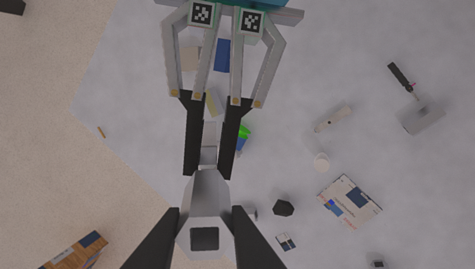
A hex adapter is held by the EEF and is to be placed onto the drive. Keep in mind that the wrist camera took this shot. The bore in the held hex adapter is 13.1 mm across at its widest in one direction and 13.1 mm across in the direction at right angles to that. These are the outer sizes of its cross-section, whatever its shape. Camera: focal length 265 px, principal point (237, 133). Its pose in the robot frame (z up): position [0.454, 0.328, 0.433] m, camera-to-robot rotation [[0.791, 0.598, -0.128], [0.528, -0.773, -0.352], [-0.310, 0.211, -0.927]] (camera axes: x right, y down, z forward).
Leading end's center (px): (207, 186)
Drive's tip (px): (207, 174)
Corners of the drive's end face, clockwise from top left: (199, 167), (215, 167), (215, 181), (200, 181)
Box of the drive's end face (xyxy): [199, 167, 215, 181]
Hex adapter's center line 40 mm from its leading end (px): (205, 228)
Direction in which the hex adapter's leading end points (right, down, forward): [-0.08, -0.31, 0.95]
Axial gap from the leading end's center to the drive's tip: 16.9 mm
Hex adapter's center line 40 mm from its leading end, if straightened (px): (205, 228)
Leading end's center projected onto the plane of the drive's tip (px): (207, 174)

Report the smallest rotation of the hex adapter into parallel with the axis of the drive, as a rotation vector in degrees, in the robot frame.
[0, 0, 0]

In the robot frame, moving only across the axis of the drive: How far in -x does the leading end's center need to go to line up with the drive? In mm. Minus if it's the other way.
0.0

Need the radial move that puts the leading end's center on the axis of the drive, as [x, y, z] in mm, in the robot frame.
[0.0, 0.0, 0.0]
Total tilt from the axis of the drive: 0°
